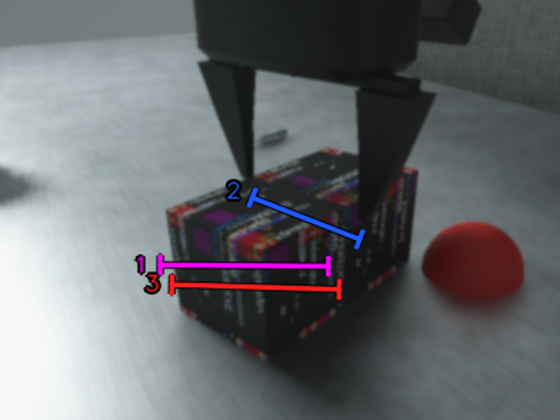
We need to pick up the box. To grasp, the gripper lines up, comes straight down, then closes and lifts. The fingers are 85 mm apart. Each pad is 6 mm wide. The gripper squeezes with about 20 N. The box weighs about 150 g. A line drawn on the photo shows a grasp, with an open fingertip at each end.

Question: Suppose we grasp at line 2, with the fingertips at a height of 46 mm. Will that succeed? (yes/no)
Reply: yes
